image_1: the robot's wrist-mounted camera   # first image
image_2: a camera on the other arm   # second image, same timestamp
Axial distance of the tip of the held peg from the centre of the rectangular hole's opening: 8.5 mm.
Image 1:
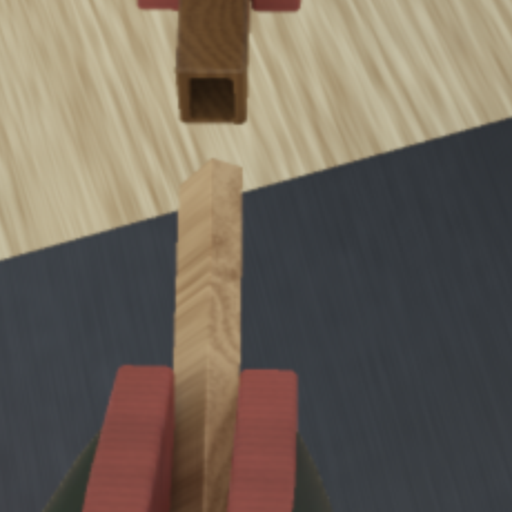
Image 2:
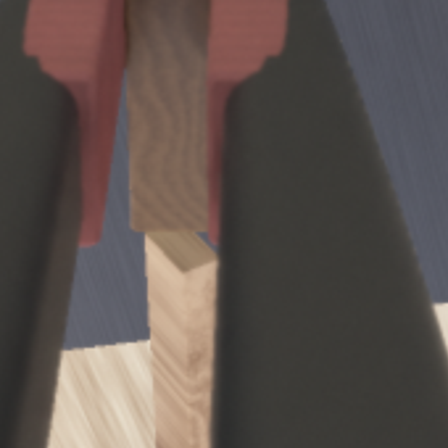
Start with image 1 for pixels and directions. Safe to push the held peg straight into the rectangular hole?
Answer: No. Turn the held peg 31.5° counterclockwise, as seen from its rear end. Shift the held peg 3.9 mm toward the camera. Then push it straight in.

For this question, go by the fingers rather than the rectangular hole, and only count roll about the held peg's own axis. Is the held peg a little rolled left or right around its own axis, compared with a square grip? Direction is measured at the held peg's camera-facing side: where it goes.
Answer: right

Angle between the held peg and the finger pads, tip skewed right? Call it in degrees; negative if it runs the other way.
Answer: -1.5
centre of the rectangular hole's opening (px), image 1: (211, 99)
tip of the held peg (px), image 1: (210, 177)
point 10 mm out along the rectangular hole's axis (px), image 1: (208, 171)
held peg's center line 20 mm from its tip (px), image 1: (207, 329)
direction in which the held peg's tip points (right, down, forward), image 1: [0.02, -0.90, 0.43]
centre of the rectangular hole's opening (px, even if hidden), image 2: (177, 196)
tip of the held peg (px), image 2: (181, 245)
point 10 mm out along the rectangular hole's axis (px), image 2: (179, 281)
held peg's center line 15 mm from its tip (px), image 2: (186, 365)
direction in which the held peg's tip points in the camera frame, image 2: [-0.02, -0.92, -0.38]
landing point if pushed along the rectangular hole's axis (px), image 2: (179, 173)
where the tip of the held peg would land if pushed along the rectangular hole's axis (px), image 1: (213, 116)

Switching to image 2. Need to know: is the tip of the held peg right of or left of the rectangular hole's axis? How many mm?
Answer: 0.3 mm right
